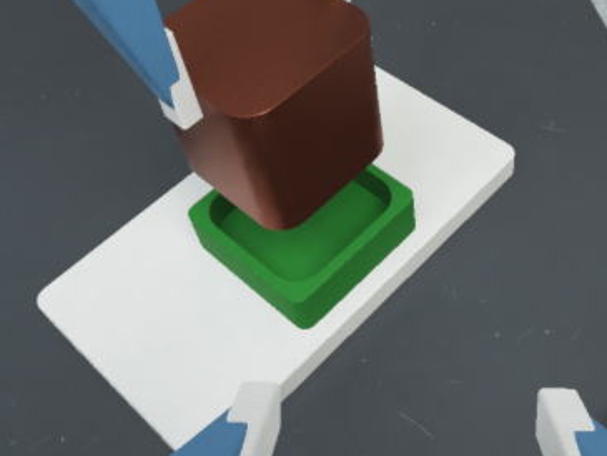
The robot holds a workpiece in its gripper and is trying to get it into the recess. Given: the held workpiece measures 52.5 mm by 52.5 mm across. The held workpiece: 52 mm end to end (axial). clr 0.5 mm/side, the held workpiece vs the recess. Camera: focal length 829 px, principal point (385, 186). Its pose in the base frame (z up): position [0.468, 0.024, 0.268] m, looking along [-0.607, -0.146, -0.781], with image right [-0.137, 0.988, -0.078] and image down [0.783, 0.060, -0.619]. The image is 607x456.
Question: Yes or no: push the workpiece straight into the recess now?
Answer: Yes. It's lined up and straight, so guide it straight in.
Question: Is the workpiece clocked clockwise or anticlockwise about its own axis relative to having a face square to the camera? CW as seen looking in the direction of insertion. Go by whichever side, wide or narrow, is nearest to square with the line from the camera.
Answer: Anticlockwise
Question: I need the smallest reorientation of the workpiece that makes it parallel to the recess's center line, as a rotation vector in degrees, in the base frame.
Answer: [0, 0, 0]
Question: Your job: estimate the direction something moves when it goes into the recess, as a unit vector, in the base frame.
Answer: [0.00, 0.00, -1.00]
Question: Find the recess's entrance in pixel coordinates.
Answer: (299, 202)
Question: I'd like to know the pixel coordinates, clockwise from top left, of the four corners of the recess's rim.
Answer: (197, 211), (302, 126), (403, 194), (297, 292)
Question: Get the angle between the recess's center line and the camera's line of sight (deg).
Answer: 39
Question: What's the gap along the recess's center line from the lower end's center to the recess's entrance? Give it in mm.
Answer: 29.0 mm
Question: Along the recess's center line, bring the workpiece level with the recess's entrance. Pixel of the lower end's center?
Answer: (300, 203)
